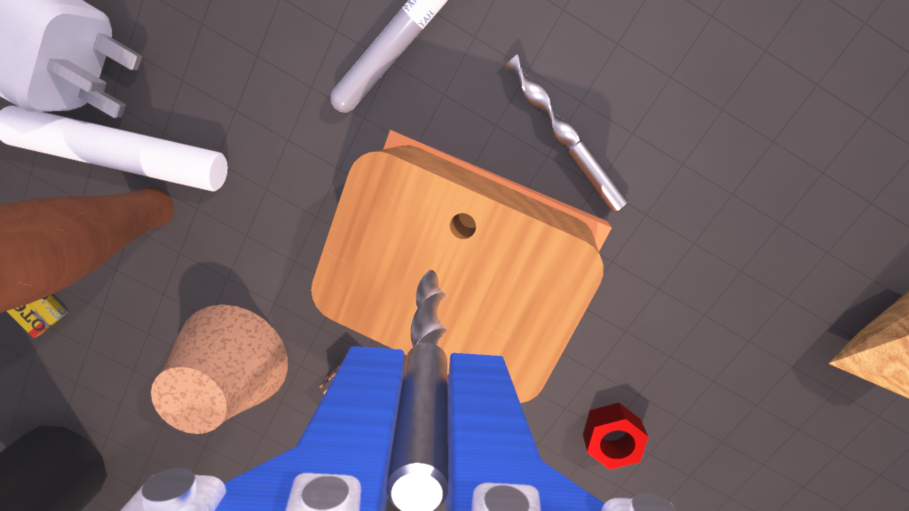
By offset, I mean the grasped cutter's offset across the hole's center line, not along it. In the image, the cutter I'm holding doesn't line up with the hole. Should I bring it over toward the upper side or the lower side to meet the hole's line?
upper
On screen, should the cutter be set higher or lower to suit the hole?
higher
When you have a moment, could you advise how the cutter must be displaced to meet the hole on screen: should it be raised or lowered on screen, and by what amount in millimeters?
Raised, 5.6 mm
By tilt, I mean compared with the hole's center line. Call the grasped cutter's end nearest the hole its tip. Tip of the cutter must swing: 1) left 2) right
2
